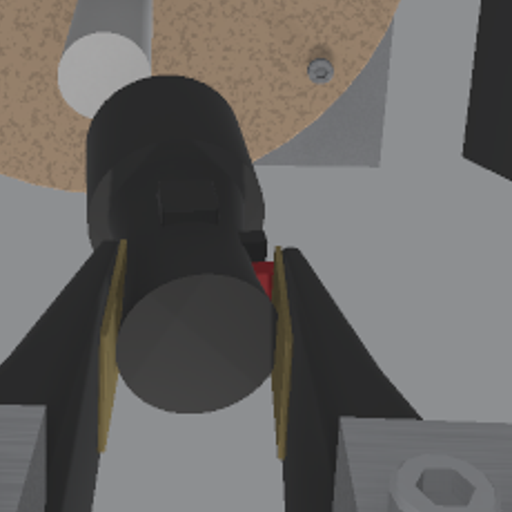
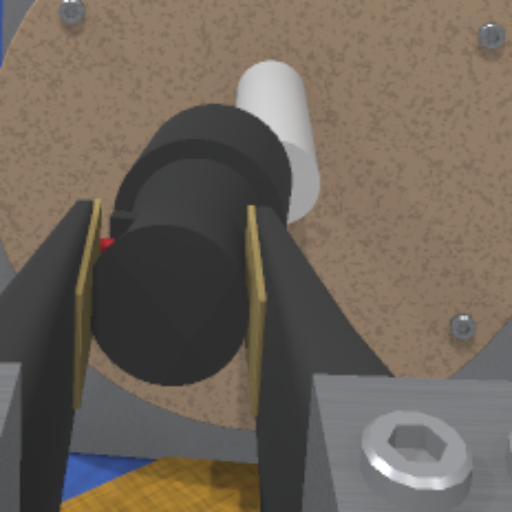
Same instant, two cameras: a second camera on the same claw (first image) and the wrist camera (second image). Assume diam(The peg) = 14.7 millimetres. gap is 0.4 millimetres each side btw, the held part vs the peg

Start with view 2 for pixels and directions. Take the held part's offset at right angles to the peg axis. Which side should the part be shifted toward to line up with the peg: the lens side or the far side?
the far side
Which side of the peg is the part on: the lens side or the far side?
the lens side
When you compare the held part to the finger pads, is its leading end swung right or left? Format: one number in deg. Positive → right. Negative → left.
8
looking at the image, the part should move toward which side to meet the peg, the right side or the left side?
the right side
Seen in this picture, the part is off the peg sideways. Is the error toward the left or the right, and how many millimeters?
Toward the left, 9 mm
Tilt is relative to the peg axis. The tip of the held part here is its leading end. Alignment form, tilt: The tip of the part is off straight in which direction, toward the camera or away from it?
The tip is off straight by 4° away from the camera.
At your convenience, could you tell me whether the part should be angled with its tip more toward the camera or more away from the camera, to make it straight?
Toward
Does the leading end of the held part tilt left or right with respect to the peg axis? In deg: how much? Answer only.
right, 5°
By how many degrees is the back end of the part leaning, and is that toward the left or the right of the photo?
5°, toward the left.
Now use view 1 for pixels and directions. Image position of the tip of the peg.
[104, 76]
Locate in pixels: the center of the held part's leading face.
[163, 145]
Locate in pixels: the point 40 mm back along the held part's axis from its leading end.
[195, 320]
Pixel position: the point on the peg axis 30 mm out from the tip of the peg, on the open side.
[92, 158]
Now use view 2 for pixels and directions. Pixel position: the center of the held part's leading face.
[216, 177]
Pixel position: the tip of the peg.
[275, 183]
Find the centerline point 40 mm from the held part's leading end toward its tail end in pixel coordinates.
[172, 289]
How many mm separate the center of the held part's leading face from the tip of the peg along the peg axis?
13 mm
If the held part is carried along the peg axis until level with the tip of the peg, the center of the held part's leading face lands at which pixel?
[219, 147]
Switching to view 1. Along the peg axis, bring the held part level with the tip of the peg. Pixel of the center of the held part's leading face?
[163, 110]
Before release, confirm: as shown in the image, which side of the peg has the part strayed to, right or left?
Right
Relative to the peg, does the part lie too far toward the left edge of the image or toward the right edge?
It lies too far toward the right edge.
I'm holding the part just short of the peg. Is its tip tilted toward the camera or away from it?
Toward the camera.
